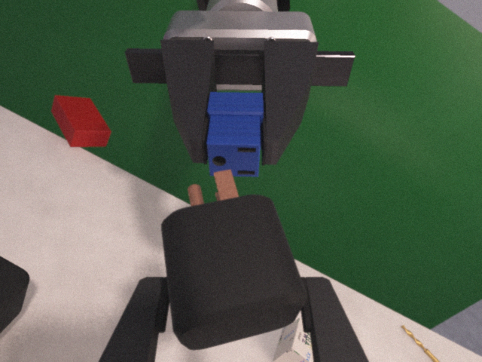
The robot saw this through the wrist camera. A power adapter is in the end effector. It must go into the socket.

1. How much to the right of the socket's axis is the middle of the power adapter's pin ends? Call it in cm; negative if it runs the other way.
-0.86

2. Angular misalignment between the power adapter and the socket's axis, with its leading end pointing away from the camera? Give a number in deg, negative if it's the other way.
-4.2

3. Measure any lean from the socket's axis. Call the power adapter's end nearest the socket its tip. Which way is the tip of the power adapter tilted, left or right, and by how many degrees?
Left, 16.0 degrees

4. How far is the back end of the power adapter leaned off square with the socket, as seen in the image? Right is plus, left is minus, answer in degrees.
16.0°

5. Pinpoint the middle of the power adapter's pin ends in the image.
(209, 184)

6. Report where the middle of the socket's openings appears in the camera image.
(233, 161)

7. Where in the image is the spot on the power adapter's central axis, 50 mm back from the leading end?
(241, 320)

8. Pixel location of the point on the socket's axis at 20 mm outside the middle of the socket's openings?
(231, 199)

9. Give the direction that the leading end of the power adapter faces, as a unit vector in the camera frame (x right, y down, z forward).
[-0.24, -0.78, 0.58]

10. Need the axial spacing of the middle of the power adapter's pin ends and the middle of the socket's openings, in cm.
1.29 cm

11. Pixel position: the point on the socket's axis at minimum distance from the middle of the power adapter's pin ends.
(232, 185)

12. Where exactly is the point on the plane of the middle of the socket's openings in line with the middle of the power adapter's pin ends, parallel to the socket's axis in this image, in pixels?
(212, 160)
